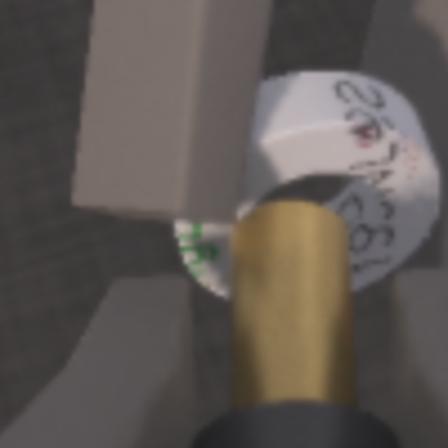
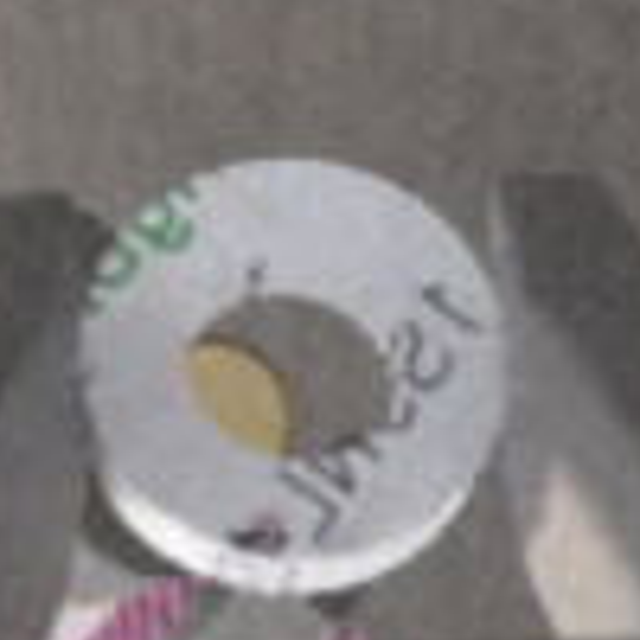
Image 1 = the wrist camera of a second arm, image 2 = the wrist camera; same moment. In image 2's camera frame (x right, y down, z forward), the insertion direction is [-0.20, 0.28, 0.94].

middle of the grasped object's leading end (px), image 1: (313, 221)
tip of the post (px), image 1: (289, 228)
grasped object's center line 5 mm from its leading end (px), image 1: (301, 185)
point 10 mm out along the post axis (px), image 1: (287, 146)
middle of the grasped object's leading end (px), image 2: (284, 394)
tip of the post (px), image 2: (213, 419)
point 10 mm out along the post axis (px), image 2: (239, 401)
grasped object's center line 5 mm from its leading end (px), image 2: (292, 367)
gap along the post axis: 3 mm
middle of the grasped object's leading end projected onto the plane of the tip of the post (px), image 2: (275, 400)
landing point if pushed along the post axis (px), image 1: (314, 248)
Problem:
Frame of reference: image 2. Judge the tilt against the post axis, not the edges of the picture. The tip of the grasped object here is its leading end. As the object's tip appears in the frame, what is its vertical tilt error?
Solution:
Tip tilted down
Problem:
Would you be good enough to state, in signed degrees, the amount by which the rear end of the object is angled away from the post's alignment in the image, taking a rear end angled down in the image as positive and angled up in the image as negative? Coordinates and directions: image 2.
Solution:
-12.7°
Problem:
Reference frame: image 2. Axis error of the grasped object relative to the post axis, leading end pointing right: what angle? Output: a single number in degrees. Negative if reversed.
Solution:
+5.2
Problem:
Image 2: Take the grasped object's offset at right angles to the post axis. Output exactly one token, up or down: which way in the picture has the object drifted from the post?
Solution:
up
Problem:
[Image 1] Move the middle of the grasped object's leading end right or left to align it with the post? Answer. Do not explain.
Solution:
left
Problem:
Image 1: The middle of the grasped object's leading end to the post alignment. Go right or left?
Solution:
left
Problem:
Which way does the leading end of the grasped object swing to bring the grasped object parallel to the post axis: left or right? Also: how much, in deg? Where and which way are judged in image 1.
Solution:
12.0 degrees left
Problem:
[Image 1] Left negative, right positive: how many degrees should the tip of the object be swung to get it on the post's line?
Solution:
-12.0°
